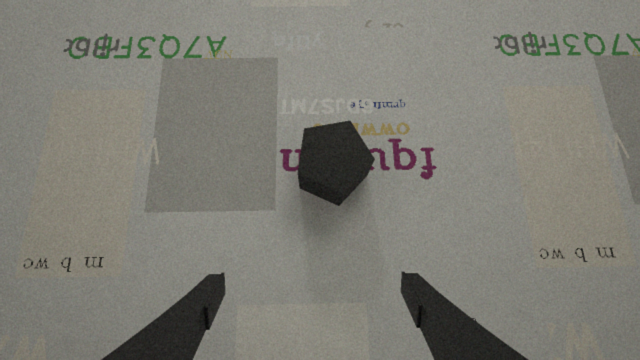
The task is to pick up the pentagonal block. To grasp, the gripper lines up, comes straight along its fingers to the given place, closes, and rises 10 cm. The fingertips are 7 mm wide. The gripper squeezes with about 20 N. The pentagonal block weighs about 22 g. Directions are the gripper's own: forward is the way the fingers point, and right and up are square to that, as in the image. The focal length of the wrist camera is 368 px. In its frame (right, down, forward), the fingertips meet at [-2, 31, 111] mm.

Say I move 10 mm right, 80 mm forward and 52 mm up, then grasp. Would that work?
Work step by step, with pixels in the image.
Open fingertips: [279, 101] and [389, 101]
Their height above the table: 32 mm
Way in: clear.
Between the pads: nothing. They close 8 mm to the side of it.
Answer: No.
